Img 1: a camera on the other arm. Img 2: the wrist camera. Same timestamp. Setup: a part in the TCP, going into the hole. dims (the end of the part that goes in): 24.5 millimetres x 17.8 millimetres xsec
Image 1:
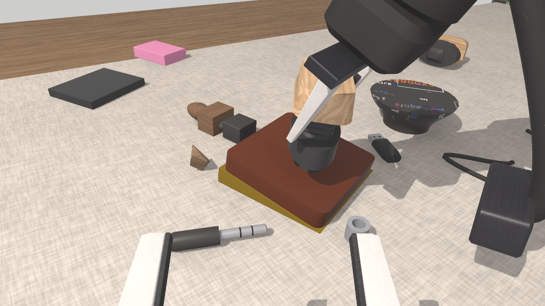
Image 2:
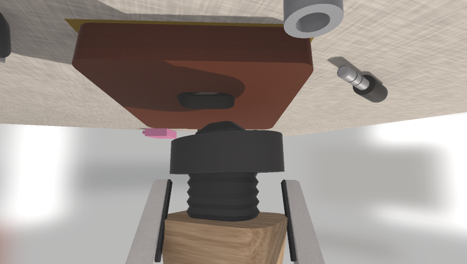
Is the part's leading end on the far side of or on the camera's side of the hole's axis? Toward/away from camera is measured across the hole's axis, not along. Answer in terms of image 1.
Camera's side
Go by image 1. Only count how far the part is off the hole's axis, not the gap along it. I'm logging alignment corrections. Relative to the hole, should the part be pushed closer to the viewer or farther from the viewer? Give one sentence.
It should be pushed farther from the viewer.
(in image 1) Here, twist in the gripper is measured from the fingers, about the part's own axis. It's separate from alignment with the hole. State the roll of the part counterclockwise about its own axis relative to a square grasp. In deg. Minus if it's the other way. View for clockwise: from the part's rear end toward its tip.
31
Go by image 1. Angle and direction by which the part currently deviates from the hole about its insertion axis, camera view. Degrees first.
31° counterclockwise
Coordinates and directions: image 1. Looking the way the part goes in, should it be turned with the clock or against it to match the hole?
With it
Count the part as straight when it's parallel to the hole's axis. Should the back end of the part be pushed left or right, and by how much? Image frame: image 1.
Right, 3°
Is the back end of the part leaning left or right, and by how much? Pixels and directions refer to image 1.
Left, 3°
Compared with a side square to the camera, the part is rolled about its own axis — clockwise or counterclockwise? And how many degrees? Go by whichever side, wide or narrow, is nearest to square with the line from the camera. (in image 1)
Counterclockwise, 8°
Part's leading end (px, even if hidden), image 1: (309, 152)
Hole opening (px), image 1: (311, 160)
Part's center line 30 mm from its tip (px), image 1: (317, 116)
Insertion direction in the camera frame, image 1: [-0.17, 0.77, 0.61]
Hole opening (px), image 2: (206, 101)
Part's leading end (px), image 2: (222, 124)
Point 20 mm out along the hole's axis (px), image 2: (205, 140)
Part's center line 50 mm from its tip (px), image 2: (222, 234)
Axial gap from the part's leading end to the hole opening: 11.7 mm
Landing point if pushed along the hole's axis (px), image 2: (222, 102)
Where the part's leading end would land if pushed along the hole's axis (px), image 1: (305, 164)
